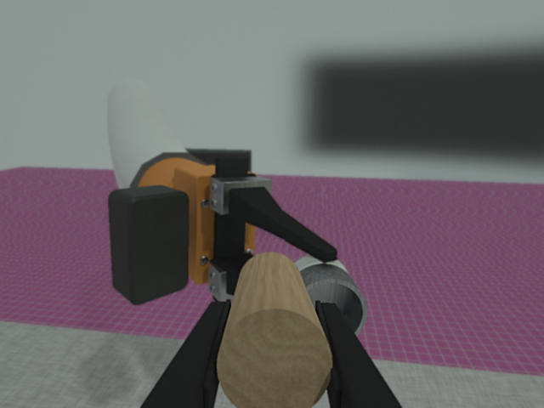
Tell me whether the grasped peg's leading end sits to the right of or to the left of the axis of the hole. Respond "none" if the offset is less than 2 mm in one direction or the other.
left

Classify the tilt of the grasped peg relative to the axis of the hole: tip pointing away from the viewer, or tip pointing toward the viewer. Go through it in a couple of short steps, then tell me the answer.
If it were straight, the grasped peg would be seen about 27° from end-on
It's seen about 16° from end-on
Its back end leans 27 - 16 = 11° toward the viewer, so its tip points away from the viewer
Answer: away

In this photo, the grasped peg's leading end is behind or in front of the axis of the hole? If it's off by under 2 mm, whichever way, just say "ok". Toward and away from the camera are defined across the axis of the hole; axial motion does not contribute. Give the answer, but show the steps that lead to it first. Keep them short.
Tip at (270, 283), hole at (328, 315)
Gap along the axis ≈ 11.3 mm
Pushed straight in, it lands at (267, 267)
Its miss has a component of 63.2 px toward the viewer
Scale that way ≈ 2.68 px/mm
Offset = 63.2 / 2.68 = 23.6 mm
Answer: in front

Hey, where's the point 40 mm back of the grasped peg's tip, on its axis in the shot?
(273, 346)

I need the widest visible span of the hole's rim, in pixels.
69 px

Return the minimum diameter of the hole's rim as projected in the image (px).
61 px

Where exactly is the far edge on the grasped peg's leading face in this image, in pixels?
(279, 312)

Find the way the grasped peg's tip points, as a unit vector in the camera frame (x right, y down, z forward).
[-0.02, -0.06, 1.00]

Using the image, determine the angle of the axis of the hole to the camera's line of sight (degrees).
34 degrees

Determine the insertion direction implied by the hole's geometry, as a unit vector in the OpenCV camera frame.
[-0.07, -0.23, 0.97]

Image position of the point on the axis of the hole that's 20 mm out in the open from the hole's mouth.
(344, 352)

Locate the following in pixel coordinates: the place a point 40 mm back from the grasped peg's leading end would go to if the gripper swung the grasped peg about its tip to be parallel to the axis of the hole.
(284, 382)
